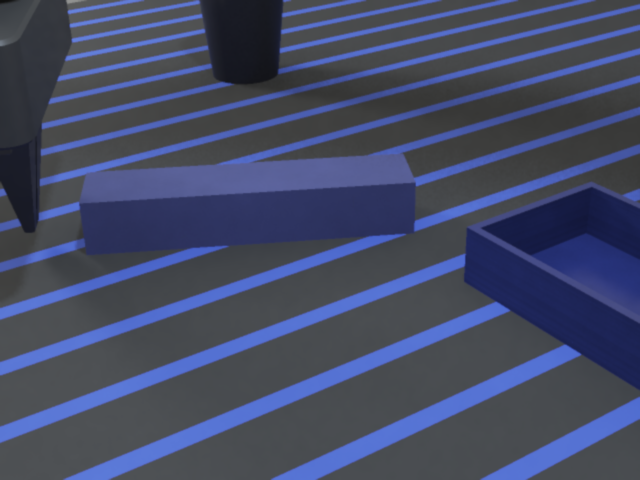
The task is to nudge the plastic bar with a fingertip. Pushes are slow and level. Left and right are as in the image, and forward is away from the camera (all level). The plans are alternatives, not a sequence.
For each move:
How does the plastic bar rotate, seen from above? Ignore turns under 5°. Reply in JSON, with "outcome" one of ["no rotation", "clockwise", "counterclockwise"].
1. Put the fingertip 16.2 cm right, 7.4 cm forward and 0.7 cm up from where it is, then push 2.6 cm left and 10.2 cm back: {"outcome": "clockwise"}
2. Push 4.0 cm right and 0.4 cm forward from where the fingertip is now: {"outcome": "no rotation"}
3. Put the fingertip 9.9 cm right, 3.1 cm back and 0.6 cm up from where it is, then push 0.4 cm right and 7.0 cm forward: {"outcome": "clockwise"}
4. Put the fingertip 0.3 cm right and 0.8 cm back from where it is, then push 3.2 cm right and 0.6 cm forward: {"outcome": "no rotation"}
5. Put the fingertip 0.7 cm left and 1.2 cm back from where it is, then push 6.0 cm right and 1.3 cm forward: {"outcome": "no rotation"}
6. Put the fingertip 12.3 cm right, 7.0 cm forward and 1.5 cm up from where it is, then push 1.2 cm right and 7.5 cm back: {"outcome": "clockwise"}
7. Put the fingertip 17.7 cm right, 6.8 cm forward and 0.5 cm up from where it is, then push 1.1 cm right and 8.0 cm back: {"outcome": "clockwise"}
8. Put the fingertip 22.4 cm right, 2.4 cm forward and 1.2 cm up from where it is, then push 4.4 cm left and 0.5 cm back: {"outcome": "no rotation"}
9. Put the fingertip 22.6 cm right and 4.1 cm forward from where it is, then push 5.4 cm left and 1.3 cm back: {"outcome": "no rotation"}
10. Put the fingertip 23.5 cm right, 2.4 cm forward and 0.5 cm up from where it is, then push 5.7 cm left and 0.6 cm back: {"outcome": "no rotation"}
